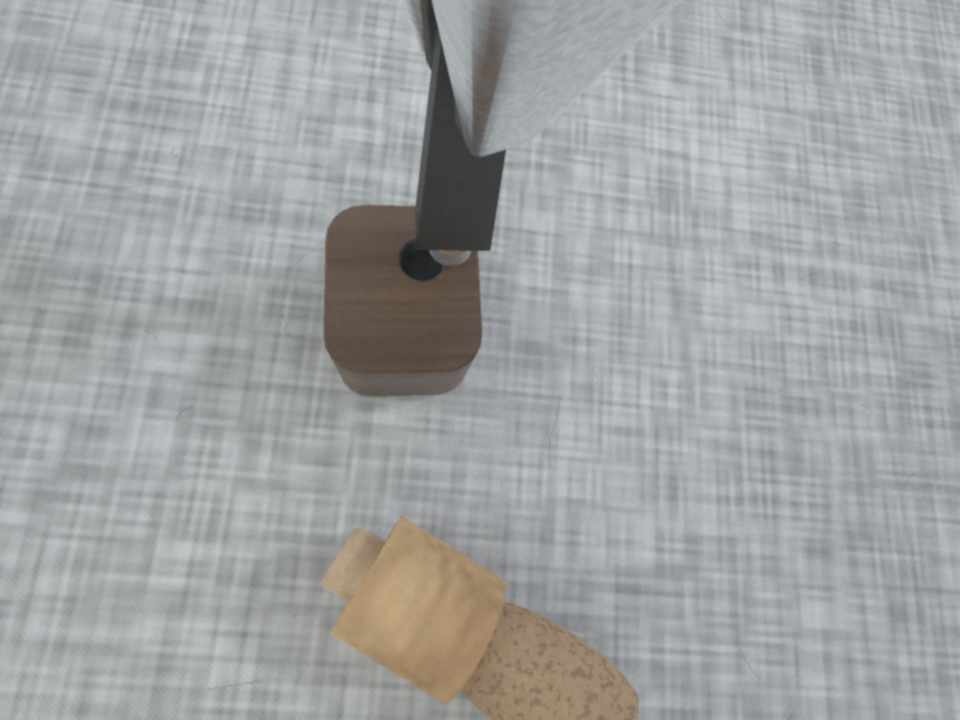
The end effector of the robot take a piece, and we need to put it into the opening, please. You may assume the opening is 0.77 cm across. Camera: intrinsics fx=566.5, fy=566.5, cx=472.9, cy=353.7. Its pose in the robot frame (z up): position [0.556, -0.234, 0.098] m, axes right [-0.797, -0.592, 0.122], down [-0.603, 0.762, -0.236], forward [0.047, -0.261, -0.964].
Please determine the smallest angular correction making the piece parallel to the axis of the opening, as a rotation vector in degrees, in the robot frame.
[-8, -6, 0]
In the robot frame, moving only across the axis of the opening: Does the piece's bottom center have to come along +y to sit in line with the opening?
Yes
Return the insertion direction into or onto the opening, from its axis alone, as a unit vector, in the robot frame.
[0.00, 0.00, -1.00]
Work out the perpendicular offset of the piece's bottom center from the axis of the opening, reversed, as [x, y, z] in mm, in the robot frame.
[2.7, 4.3, 0.0]
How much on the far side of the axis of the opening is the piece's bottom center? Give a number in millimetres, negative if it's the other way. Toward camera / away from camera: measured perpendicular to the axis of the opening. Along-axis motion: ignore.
2.3
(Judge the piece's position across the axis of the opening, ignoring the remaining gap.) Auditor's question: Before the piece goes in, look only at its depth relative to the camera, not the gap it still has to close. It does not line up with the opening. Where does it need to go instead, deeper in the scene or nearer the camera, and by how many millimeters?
Nearer the camera, 2.3 mm
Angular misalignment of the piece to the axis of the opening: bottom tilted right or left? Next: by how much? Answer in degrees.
Right, 1 degree
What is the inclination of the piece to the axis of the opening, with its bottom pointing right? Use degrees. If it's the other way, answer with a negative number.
1
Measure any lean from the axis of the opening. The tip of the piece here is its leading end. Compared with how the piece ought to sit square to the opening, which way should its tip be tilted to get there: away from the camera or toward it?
Away from the camera
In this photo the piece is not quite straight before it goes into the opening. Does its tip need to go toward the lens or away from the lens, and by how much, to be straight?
Away from the lens, 10°
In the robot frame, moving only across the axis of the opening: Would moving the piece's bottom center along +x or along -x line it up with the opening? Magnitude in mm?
+x, 2.7 mm
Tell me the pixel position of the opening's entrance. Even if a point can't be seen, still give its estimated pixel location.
x=422, y=259
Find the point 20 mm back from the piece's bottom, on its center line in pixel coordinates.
x=460, y=168
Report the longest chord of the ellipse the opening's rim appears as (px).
44 px
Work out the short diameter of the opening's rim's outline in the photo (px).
40 px
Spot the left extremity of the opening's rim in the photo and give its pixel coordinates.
x=400, y=256
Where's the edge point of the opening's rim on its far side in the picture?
x=425, y=239
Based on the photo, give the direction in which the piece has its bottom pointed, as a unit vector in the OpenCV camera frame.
[-0.12, 0.40, 0.91]
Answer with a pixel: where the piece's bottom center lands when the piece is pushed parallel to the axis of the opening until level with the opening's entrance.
x=449, y=251
